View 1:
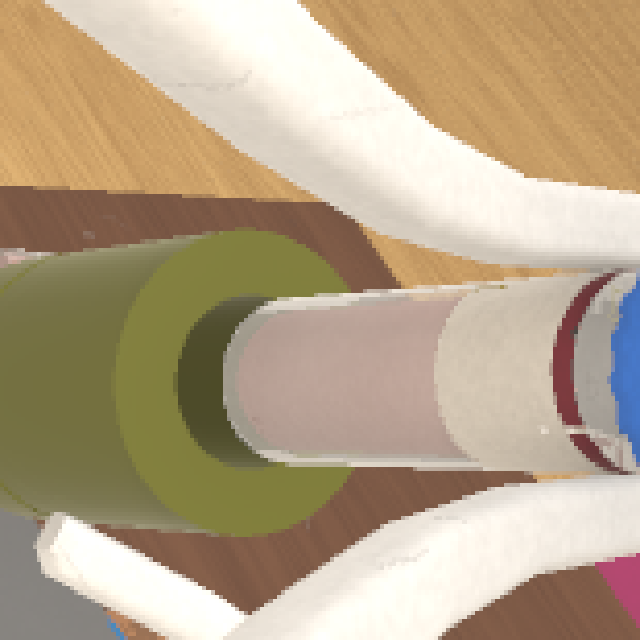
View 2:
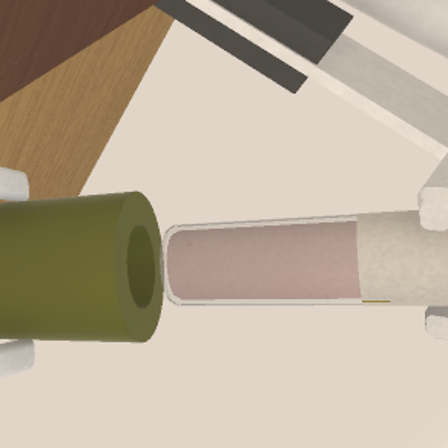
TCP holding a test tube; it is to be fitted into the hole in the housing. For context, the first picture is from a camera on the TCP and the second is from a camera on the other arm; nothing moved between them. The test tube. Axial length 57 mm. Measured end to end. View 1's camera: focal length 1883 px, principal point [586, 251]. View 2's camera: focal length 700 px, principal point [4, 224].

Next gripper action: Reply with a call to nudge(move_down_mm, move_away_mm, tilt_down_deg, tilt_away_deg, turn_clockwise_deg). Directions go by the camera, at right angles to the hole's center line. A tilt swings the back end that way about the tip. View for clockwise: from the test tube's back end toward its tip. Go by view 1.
nudge(0.0, 0.0, 0, 0, 0)

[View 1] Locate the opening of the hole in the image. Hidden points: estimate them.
[252, 381]

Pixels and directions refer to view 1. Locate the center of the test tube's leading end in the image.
[286, 381]

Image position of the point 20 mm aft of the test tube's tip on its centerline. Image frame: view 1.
[438, 376]

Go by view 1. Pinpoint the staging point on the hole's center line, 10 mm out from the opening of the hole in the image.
[321, 380]

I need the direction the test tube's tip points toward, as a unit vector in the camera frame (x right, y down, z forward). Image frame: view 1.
[-0.68, 0.07, 0.73]

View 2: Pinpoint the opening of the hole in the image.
[141, 266]

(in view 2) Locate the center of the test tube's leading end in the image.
[170, 265]

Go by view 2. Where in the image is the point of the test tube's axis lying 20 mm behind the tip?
[300, 261]

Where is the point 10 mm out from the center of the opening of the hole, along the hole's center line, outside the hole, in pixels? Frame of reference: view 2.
[201, 264]

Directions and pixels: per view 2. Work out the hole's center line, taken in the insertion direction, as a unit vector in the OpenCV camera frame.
[-0.87, 0.06, 0.49]

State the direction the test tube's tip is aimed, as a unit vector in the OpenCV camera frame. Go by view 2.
[-0.87, 0.06, 0.49]

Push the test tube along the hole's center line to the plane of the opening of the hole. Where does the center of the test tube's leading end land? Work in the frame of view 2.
[141, 266]

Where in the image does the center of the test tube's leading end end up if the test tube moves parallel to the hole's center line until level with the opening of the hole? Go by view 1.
[252, 381]
